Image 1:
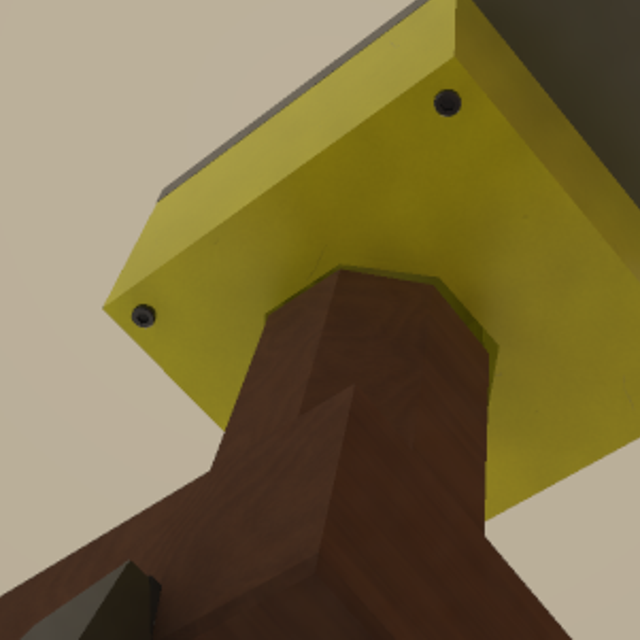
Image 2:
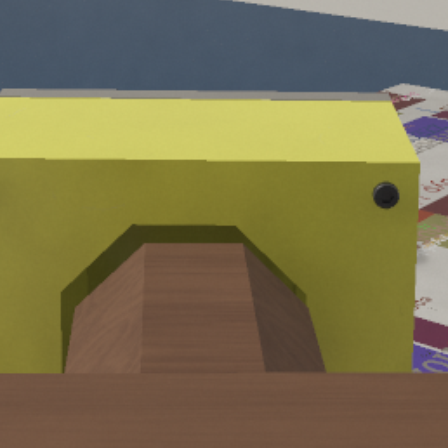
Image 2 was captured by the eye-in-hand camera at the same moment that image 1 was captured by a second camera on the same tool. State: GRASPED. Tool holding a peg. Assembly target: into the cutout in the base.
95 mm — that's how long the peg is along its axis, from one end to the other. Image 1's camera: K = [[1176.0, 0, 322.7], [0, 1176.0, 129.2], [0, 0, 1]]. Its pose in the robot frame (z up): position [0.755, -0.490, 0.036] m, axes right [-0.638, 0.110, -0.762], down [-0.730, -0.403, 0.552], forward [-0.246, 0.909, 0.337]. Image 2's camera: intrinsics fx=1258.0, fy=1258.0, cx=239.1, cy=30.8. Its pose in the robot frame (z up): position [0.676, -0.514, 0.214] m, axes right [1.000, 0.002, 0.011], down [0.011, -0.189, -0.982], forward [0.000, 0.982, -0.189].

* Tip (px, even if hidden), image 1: (372, 371)
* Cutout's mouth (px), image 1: (376, 370)
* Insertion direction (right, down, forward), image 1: [0.11, -0.40, 0.91]
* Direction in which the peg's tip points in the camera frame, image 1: [0.15, -0.35, 0.92]
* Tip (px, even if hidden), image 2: (191, 350)
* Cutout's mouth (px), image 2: (183, 341)
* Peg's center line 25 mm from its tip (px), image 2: (195, 425)
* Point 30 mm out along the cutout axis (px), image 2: (173, 430)
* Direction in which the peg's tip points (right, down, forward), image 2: [-0.06, -0.19, 0.98]
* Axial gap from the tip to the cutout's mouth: 2.4 mm
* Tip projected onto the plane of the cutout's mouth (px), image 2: (191, 344)
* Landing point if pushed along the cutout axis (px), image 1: (373, 362)

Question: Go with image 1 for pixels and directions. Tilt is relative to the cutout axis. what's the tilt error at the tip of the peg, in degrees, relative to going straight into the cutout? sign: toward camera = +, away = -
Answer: -2.8°

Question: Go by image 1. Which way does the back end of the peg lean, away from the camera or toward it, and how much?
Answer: Toward the camera, 2.8 degrees.

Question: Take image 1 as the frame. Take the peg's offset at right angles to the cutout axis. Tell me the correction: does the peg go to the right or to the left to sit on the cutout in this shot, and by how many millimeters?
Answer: To the right, 0.6 millimeters

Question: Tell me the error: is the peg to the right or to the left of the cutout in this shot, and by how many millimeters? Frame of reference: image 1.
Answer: To the left, 0.6 millimeters

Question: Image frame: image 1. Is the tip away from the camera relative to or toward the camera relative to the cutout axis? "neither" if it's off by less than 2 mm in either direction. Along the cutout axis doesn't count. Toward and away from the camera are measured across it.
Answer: neither

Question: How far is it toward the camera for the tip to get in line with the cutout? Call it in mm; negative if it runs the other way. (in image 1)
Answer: -1.4

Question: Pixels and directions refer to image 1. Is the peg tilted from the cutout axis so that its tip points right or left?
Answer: Right

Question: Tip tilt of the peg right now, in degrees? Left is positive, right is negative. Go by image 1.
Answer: -2.3°

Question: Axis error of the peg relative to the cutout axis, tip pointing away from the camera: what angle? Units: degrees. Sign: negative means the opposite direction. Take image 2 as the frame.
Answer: 0.0
